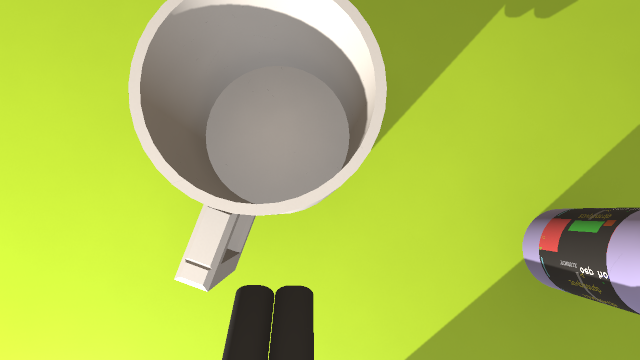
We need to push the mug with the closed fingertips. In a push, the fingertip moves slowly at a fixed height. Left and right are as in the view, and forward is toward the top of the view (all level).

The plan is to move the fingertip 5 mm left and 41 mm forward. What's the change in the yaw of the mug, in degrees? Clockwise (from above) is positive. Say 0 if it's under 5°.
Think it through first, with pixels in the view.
The push goes from (274, 294) to (261, 165).
In the view, it goes mostly up.
The center of mass is at (267, 134). Projected to the push's height, it's at (255, 110).
The push's line passes through the center of mass.
Pushing up, through the center of mass, slides it with almost no turn.
Answer: 0

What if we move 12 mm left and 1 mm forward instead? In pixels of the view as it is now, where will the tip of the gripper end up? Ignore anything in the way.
(237, 291)
